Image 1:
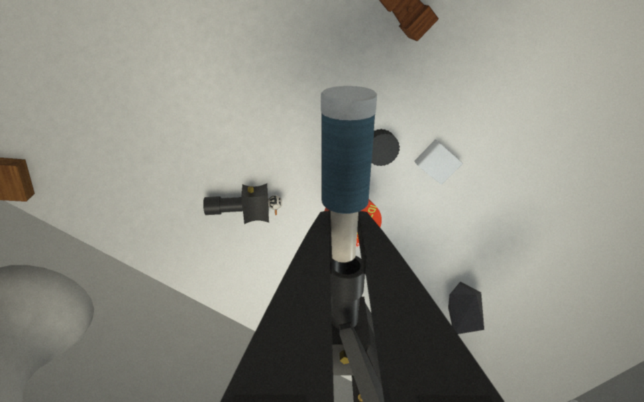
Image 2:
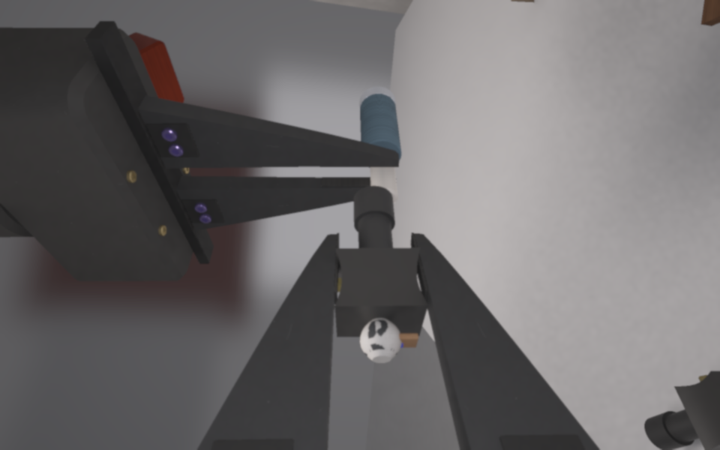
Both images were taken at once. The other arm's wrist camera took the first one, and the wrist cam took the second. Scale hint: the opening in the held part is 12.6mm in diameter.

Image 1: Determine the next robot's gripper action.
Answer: Shift the held part 1.9 mm left and 5.1 mm to the far side. Then guide it straight on.
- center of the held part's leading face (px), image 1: (346,265)
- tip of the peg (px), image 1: (342,255)
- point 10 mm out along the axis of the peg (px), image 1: (342,271)
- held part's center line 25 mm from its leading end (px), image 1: (344,304)
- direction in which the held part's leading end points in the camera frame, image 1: [0.00, -0.86, -0.52]
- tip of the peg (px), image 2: (384,199)
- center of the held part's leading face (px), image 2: (373,199)
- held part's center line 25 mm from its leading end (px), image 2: (375,245)
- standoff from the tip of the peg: 1.3 mm
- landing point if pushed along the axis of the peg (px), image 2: (373,197)
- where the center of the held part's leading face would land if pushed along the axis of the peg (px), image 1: (346,262)

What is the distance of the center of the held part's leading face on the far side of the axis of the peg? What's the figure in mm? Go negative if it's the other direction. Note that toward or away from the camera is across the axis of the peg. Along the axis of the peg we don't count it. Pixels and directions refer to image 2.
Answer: -1.9
